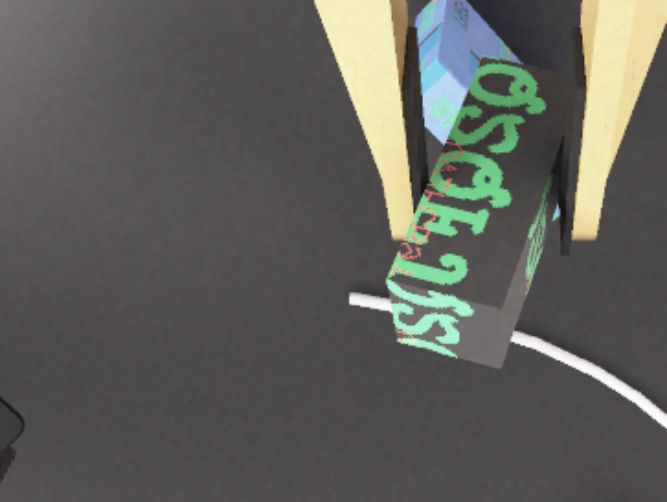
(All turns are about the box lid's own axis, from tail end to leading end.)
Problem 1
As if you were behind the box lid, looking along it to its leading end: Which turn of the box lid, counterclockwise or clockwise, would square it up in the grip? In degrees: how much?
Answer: Counterclockwise, 17°
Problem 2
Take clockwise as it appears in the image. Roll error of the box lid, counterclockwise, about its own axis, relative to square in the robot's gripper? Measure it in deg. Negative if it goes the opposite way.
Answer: -17
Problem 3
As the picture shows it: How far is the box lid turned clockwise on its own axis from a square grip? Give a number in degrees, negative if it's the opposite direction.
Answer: 17
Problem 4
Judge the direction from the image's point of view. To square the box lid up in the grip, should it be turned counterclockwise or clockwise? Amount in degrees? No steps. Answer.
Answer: Counterclockwise, 17°
